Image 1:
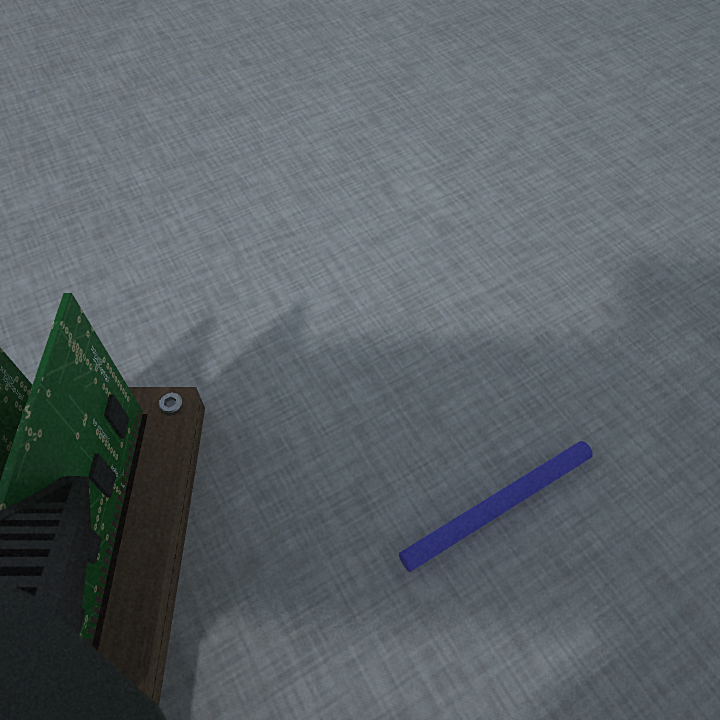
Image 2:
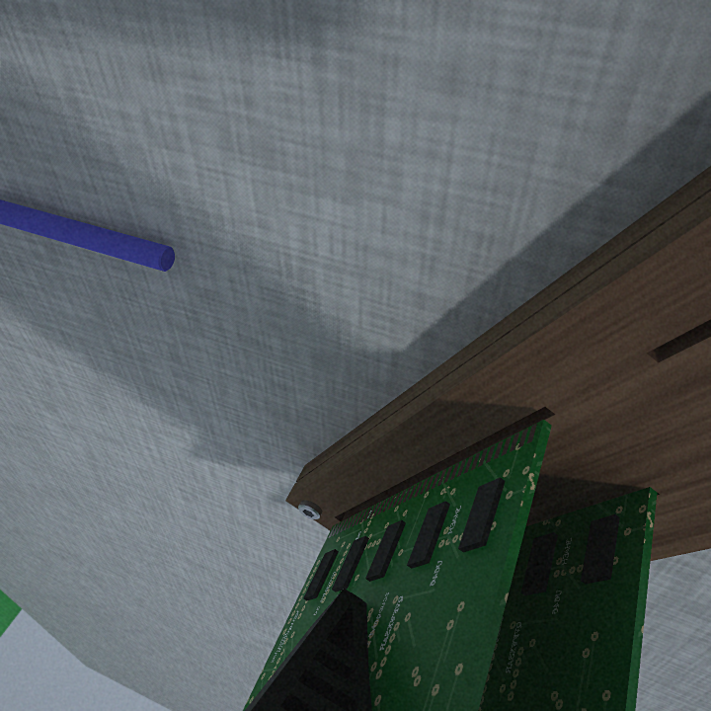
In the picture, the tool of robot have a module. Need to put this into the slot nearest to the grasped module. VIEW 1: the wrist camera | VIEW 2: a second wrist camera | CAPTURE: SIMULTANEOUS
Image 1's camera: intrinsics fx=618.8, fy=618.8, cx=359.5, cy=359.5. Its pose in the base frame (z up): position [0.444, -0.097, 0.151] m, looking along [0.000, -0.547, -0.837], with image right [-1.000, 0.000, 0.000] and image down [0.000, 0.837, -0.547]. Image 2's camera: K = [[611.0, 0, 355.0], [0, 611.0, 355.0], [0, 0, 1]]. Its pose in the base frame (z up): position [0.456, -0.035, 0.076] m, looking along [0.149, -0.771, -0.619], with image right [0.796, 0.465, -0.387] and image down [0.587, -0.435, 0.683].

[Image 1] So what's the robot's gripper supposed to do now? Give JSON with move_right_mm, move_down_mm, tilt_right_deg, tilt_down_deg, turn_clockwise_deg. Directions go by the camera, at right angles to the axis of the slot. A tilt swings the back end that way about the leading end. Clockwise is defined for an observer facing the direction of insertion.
{"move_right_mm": 0.2, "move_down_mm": -0.1, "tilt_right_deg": 0, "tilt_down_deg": 0, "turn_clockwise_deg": 0}

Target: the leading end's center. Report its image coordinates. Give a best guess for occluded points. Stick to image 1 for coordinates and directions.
[107, 560]

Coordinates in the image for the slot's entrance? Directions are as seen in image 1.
[111, 561]

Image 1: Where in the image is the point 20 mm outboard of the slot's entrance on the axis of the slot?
[77, 533]

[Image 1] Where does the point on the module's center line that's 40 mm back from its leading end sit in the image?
[26, 493]

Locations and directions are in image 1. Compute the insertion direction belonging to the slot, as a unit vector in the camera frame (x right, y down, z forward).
[0.00, 0.55, 0.84]

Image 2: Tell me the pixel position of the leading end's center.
[417, 486]

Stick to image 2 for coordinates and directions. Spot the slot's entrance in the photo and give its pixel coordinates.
[419, 477]

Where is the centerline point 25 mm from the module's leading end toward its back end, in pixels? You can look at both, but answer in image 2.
[369, 603]

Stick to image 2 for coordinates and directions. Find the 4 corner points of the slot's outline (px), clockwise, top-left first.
[335, 516], [540, 408], [551, 416], [342, 521]

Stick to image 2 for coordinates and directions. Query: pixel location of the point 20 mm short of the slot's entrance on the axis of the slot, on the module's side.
[383, 566]

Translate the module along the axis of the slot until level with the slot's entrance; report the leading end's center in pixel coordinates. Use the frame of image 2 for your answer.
[420, 478]

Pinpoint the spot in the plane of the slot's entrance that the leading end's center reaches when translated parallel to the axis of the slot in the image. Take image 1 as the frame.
[110, 562]
